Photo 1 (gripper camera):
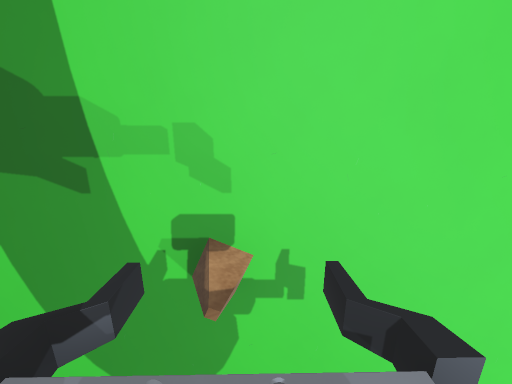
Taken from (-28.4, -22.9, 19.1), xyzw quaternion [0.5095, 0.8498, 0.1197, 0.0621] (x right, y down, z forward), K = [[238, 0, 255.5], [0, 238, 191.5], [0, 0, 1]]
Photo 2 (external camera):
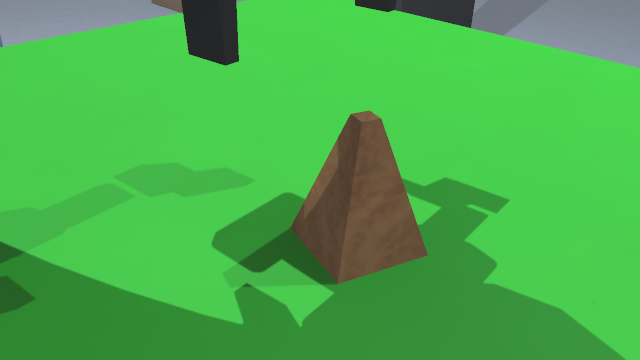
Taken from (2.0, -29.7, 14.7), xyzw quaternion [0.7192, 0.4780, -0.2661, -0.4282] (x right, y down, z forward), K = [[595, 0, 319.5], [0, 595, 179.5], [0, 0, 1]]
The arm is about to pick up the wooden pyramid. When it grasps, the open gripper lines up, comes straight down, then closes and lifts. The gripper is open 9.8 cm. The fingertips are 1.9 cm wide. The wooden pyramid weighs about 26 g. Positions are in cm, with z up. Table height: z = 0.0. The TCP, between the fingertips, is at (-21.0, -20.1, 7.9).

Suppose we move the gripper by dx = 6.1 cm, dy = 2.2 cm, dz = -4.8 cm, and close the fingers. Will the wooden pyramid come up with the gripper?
No.
